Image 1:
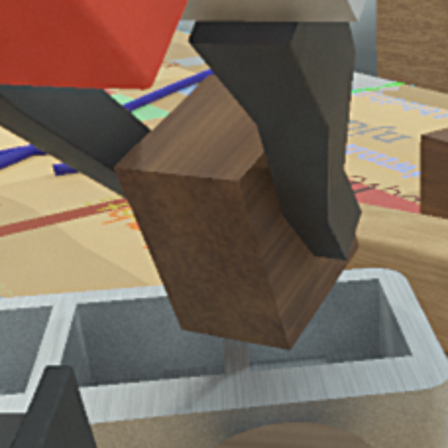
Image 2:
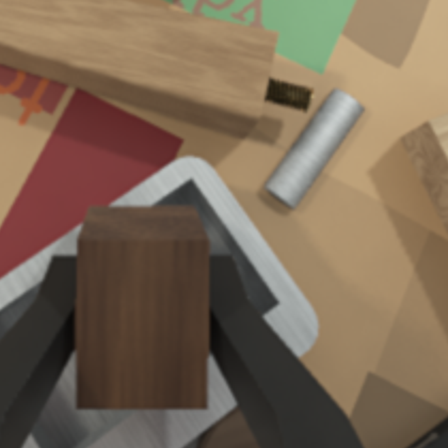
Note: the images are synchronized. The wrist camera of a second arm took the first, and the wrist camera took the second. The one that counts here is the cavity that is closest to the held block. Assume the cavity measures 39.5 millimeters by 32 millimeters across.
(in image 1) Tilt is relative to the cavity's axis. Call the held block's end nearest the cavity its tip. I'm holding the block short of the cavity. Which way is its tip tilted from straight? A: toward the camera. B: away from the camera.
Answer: B
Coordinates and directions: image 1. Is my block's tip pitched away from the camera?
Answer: Yes.
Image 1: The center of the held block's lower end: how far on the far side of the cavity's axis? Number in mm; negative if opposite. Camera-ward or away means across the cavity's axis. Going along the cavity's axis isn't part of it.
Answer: 6.1
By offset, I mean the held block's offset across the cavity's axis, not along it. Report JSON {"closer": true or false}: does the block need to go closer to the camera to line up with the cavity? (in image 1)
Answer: {"closer": true}
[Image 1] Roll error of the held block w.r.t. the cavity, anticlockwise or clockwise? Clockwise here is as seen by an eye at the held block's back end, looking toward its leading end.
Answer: Clockwise
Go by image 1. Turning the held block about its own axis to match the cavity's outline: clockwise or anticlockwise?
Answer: Anticlockwise
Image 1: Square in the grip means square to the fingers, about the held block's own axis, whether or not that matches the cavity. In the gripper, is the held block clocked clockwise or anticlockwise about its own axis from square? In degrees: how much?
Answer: 1° clockwise
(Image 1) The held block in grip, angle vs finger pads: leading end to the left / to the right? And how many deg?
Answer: 1° left
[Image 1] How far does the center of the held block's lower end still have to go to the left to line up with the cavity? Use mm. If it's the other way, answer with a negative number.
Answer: -9.9
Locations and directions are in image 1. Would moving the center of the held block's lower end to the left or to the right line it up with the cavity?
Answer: Right
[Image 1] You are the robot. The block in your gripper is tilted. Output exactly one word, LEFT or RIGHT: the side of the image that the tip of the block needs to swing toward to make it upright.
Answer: LEFT
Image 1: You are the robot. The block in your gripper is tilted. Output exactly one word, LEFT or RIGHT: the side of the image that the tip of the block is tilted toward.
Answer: RIGHT
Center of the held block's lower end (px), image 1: [272, 287]
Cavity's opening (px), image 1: [321, 320]
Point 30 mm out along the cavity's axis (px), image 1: [313, 181]
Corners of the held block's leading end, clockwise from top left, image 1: [257, 234], [359, 248], [290, 350], [181, 330]
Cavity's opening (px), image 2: [185, 274]
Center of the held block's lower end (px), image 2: [141, 272]
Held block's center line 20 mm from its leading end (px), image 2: [141, 296]
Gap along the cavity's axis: 5.4 mm
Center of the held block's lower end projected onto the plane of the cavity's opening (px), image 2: [140, 273]
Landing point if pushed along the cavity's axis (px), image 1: [274, 310]
